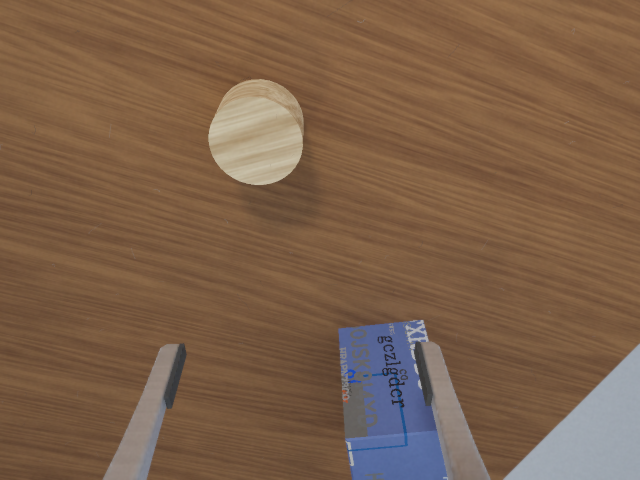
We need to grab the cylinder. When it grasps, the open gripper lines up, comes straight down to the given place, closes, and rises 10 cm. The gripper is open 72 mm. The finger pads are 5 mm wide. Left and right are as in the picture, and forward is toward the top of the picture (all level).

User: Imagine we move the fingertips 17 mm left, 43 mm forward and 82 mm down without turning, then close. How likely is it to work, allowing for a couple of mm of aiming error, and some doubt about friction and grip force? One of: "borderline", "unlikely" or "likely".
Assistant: likely

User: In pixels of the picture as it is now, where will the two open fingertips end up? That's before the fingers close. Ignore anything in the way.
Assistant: (168, 120) and (348, 119)

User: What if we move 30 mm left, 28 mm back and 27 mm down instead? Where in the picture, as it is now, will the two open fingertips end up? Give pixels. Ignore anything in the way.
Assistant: (133, 348) and (318, 347)

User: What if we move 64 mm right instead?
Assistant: (390, 346) and (616, 344)

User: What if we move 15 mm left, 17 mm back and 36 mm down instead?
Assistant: (172, 312) and (355, 310)

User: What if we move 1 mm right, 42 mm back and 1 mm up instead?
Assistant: (205, 433) and (404, 431)
